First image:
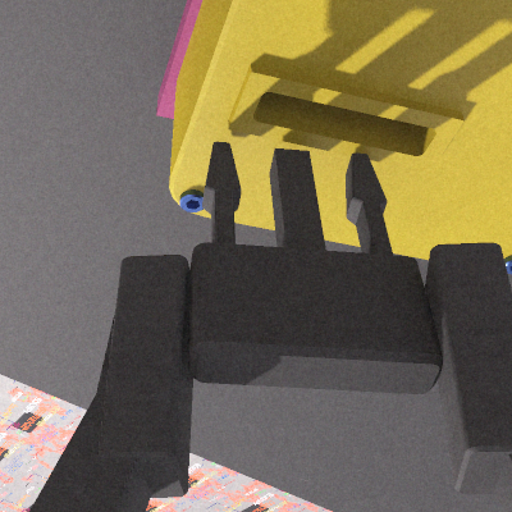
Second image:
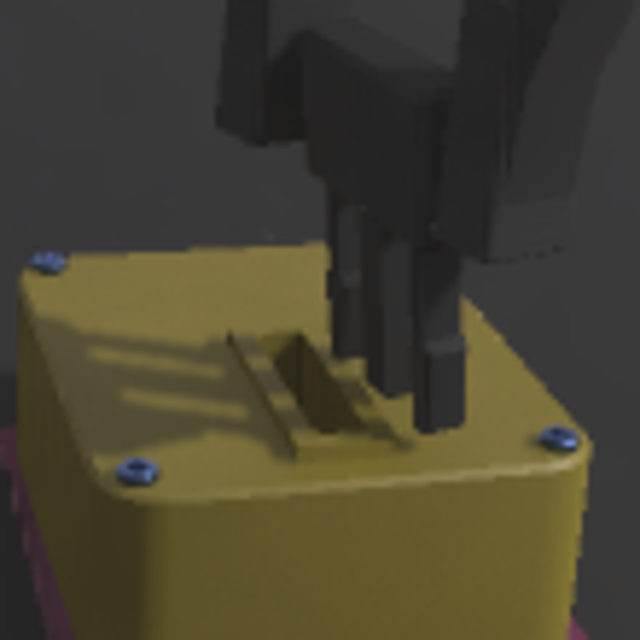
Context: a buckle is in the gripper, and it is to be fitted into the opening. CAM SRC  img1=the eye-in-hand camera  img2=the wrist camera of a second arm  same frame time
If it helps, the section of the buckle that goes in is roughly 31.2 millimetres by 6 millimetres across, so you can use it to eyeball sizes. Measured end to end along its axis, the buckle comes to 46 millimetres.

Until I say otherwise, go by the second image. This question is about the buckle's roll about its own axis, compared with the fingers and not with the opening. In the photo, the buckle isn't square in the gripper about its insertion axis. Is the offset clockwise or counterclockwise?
Clockwise
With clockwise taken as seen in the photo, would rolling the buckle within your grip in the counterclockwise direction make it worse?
No
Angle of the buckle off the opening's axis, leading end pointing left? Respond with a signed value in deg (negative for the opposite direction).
-5.5
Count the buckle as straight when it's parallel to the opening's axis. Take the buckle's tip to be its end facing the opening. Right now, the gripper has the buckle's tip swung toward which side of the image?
Right
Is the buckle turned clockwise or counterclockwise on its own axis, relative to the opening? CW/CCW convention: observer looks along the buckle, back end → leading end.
Counterclockwise
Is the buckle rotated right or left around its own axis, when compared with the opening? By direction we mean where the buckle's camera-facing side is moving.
Right
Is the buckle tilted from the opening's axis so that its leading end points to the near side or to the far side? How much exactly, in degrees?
Far side, 1.6°
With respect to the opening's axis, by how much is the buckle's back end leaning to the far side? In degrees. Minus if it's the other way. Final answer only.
-1.6
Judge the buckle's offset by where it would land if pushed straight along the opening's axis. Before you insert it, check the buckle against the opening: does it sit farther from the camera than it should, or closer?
Closer
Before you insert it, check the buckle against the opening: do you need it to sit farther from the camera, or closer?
Farther
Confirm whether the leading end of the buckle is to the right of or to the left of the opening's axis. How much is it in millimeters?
Right, 11.6 mm
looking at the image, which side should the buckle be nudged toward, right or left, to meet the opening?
left
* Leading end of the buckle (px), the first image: (288, 160)
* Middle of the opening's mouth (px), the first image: (345, 125)
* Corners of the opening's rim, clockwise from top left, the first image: (263, 90), (439, 130), (421, 157), (251, 120)
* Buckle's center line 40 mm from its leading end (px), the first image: (313, 339)
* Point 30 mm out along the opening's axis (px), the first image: (365, 261)
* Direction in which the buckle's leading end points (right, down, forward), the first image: [-0.02, -0.64, 0.76]
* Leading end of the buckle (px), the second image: (395, 388)
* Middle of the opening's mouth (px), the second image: (309, 380)
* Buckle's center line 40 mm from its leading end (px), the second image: (386, 97)
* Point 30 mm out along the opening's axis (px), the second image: (321, 166)
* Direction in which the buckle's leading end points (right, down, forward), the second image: [0.06, 0.93, 0.36]
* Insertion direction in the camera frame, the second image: [-0.04, 0.94, 0.34]
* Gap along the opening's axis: 1.2 mm
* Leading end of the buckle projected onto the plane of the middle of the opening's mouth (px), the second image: (395, 397)
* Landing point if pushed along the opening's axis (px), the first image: (288, 155)
